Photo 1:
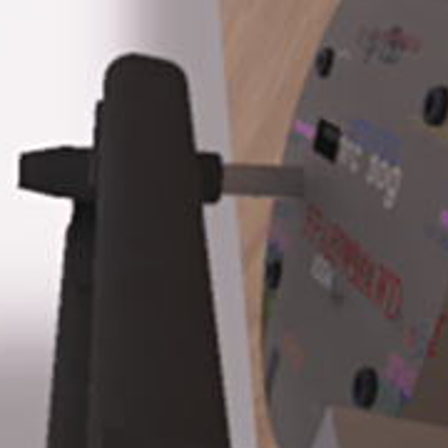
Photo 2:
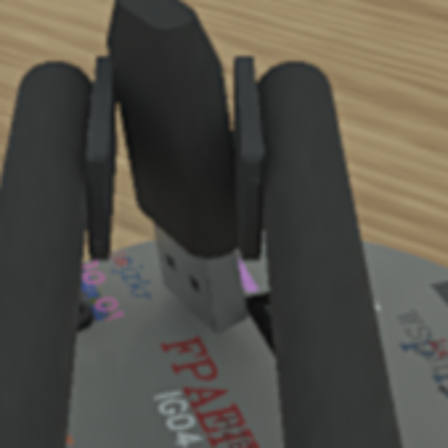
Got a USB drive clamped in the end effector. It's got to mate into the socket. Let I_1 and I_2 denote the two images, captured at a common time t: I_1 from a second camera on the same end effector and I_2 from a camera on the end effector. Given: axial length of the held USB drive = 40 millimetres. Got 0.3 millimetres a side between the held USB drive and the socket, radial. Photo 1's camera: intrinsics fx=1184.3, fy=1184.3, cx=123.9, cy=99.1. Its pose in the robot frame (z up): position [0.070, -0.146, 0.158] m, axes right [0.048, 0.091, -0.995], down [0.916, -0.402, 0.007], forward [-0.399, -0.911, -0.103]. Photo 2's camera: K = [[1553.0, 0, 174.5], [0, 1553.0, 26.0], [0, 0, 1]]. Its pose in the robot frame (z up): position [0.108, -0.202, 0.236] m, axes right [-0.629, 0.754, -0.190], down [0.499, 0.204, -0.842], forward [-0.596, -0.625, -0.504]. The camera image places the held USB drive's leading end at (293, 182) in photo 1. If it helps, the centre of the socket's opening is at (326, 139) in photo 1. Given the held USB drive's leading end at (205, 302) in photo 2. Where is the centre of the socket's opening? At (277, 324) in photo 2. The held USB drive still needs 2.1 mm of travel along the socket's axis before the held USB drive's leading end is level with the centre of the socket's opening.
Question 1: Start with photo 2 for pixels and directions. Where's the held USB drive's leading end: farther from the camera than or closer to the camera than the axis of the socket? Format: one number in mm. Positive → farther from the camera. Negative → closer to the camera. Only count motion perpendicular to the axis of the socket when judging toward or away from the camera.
+0.8
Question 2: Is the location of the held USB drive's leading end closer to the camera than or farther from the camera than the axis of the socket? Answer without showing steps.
farther
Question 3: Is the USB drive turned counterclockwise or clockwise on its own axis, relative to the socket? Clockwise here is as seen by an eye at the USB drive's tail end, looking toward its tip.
counterclockwise
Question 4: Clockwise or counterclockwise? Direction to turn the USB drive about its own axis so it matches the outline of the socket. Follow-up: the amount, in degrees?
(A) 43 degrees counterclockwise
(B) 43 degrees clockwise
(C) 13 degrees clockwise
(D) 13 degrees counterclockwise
C
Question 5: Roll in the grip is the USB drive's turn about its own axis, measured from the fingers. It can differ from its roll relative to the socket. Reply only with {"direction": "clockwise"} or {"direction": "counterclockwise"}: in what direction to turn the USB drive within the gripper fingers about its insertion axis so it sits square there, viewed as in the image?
{"direction": "clockwise"}
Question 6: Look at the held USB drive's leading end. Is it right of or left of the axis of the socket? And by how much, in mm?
left, 8.6 mm
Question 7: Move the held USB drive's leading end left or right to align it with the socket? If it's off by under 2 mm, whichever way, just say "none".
right
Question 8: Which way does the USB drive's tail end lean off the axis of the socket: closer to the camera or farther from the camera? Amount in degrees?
closer, 3 degrees
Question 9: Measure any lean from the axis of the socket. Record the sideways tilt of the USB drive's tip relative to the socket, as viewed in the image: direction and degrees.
Right, 9°
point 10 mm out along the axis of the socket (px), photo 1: (260, 126)
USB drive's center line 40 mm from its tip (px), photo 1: (20, 170)
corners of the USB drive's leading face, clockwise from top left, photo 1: (284, 169), (304, 165), (303, 197), (283, 198)
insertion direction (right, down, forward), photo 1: [0.97, 0.20, 0.13]
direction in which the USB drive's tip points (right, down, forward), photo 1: [0.99, 0.05, 0.10]
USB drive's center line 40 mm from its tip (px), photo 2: (155, 8)
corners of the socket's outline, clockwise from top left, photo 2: (238, 297), (277, 289), (317, 352), (277, 361)
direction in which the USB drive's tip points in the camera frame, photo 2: [0.14, 0.86, 0.48]
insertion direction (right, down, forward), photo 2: [-0.01, 0.89, 0.45]
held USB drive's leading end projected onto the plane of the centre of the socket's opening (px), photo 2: (204, 316)
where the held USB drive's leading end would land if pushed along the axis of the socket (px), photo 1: (307, 185)
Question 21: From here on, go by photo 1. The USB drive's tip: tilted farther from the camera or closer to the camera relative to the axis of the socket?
closer
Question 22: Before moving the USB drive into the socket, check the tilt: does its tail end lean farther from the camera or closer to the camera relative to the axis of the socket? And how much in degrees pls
farther, 2 degrees
